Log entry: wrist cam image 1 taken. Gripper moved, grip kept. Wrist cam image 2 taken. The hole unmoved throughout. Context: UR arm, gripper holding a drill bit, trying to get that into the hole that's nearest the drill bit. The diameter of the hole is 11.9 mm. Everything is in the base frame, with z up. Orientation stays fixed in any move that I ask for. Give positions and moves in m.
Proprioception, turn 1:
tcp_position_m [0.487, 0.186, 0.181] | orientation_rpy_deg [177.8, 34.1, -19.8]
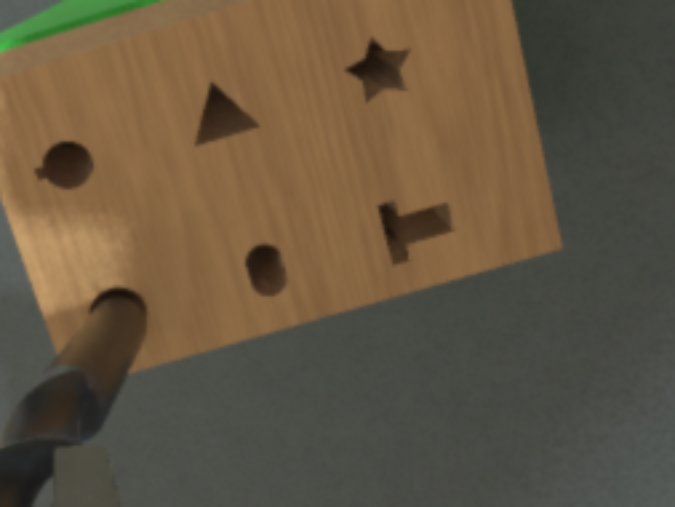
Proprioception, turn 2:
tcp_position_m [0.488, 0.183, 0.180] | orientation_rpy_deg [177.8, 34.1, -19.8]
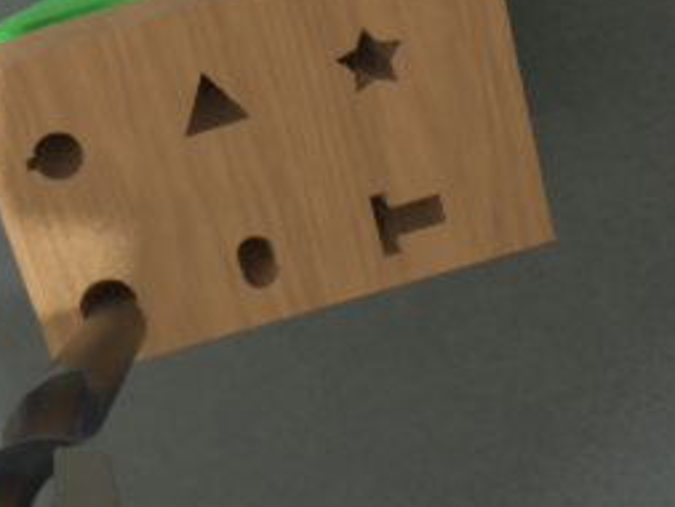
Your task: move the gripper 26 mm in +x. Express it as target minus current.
[0.026, 0.000, 0.000]
